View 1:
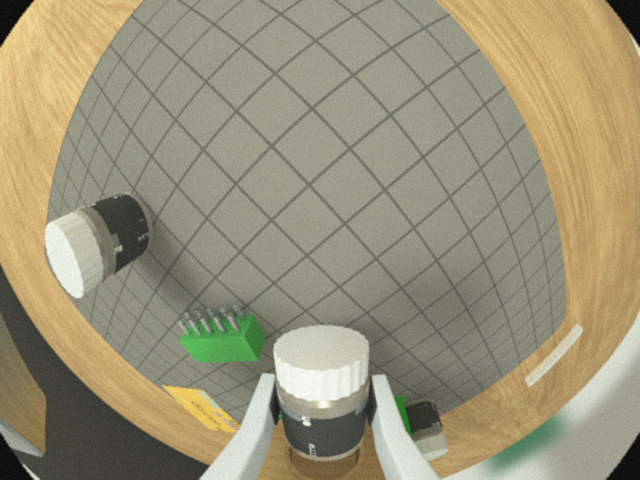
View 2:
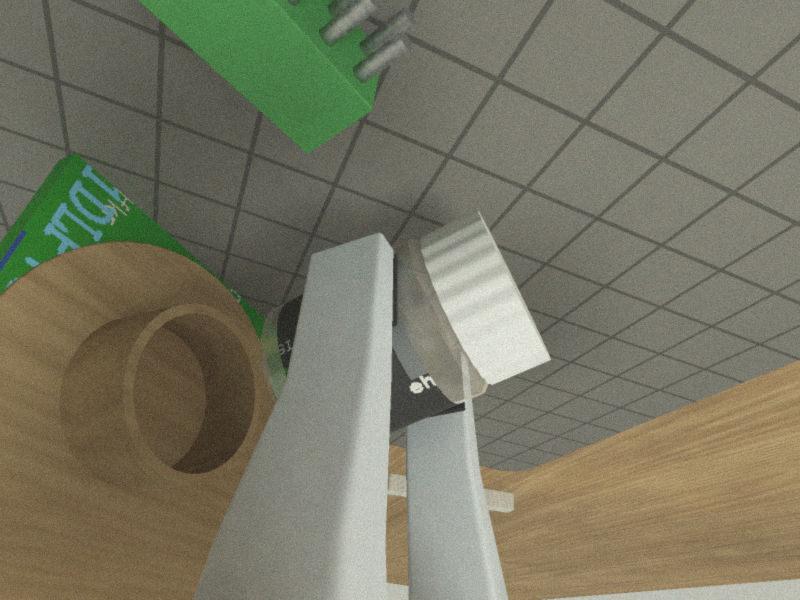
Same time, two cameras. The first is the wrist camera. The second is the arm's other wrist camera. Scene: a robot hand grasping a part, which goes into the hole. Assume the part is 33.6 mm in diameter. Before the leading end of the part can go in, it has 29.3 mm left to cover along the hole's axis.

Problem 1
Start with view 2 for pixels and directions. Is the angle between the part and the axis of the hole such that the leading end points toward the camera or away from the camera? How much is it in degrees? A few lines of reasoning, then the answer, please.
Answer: If it were straight, the part would be seen about 56° from end-on
It's seen about 63° from end-on
Its back end leans 63 - 56 = 7° away from the camera, so its leading end points toward the camera
Answer: toward, 7°
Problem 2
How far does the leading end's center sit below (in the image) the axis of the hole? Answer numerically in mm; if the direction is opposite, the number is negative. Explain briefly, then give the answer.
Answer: Leading end at (304, 381), hole at (202, 390)
Gap along the axis ≈ 29.3 mm
Pushed straight in, it lands at (201, 394)
Its miss has a component of 3.6 px down in the image
Scale that way ≈ 4.26 px/mm
Offset = 3.6 / 4.26 = 0.8 mm
Answer: 0.8
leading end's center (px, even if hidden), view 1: (325, 434)
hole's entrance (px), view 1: (324, 450)
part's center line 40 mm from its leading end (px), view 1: (321, 364)
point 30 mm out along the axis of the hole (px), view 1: (325, 431)
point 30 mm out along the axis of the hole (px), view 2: (308, 377)
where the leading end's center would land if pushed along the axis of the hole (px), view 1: (324, 451)
